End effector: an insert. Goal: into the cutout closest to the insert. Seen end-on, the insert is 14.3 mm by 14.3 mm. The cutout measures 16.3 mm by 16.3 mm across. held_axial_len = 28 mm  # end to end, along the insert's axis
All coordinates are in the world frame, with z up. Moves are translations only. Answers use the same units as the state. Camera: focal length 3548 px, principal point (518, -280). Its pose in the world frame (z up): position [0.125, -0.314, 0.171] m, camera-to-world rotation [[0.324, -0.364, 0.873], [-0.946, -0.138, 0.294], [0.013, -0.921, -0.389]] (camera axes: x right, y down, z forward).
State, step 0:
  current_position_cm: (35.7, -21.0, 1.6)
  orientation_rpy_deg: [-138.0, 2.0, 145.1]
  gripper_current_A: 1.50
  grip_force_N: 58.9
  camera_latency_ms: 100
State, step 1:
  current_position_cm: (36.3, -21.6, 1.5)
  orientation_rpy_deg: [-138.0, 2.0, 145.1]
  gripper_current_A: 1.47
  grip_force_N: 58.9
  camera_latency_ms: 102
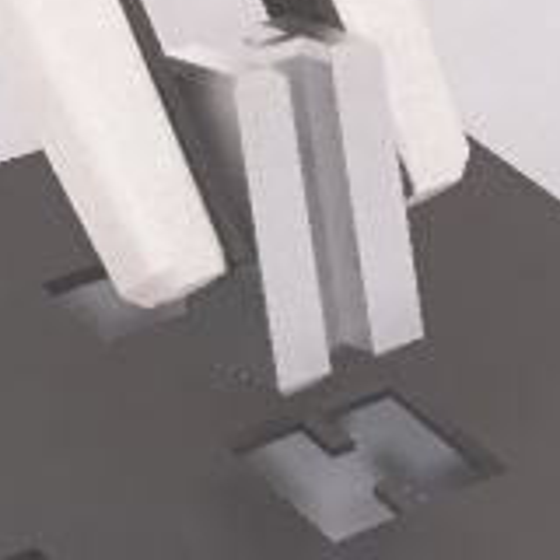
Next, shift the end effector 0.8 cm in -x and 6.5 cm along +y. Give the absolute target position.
(35.5, -15.1, 1.5)

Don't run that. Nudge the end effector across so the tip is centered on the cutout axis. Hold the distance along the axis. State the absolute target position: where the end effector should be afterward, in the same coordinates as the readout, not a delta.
(36.2, -22.1, 1.5)

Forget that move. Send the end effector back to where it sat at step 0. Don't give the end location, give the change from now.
(-0.6, 0.6, 0.1)

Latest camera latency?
102 ms
